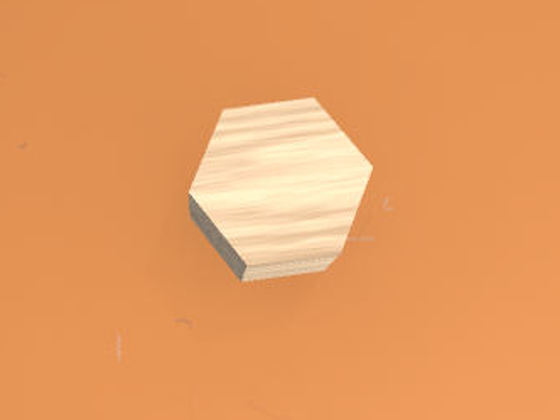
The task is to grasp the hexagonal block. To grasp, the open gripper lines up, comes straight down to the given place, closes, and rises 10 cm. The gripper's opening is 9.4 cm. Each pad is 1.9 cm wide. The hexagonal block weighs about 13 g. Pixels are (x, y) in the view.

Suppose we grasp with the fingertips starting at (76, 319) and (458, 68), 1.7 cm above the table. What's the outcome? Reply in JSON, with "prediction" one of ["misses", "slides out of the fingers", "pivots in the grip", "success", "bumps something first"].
{"prediction": "success"}
